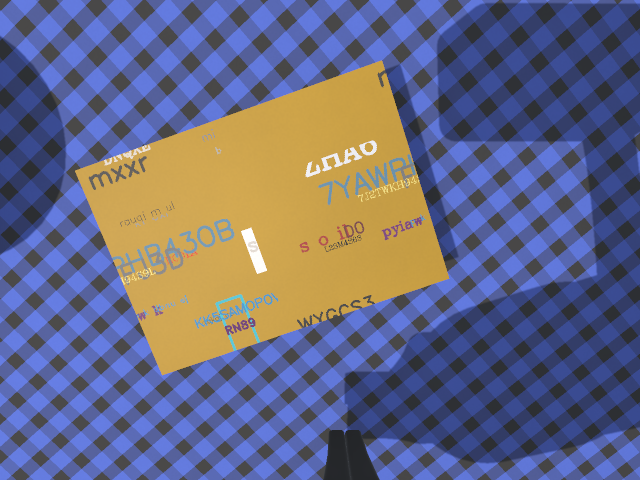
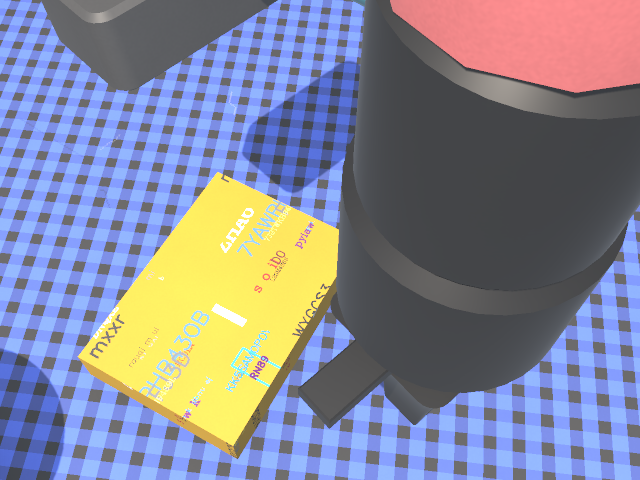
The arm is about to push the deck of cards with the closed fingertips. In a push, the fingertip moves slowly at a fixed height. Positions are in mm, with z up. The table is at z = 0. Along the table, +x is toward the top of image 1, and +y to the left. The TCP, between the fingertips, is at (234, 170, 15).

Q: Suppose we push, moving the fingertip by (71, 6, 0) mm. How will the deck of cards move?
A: It slides, and turns counterclockwise by about 20° (seen from above).
